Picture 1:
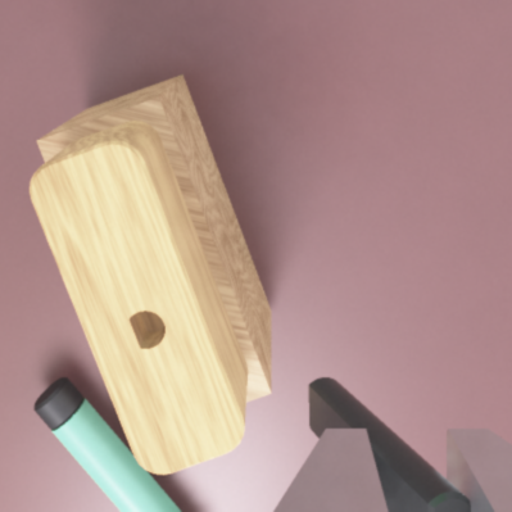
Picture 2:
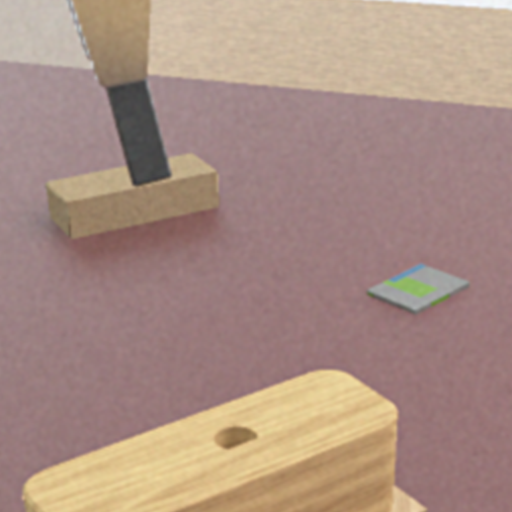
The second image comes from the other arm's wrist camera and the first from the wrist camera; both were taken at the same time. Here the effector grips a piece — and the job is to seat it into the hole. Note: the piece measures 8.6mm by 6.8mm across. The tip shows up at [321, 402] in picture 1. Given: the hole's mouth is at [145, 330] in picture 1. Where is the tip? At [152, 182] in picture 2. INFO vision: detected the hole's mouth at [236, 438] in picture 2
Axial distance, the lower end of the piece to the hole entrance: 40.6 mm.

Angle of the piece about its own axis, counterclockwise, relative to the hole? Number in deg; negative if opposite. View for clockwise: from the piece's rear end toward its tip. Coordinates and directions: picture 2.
-20
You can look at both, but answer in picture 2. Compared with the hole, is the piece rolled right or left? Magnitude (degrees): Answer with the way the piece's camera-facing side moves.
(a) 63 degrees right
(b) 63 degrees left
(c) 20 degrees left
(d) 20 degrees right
c
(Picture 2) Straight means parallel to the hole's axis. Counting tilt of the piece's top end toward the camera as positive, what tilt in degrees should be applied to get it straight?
18°
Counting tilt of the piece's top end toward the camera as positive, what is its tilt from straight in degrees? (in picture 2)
-18°
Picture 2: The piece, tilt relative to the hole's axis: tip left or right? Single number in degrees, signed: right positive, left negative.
11
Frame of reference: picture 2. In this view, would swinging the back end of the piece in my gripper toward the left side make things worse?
Yes
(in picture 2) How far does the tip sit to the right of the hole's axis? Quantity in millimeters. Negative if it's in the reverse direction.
-13
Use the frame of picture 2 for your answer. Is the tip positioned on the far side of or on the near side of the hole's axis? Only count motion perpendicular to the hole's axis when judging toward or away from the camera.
far side
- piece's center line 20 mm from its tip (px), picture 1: [377, 459]
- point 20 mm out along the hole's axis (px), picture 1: [127, 378]
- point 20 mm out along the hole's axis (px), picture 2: [232, 350]
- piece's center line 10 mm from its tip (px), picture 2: [139, 132]
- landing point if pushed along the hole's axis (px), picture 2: [167, 357]
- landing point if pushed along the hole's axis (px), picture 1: [308, 297]
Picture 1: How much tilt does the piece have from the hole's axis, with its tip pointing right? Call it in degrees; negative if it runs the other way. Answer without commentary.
-18
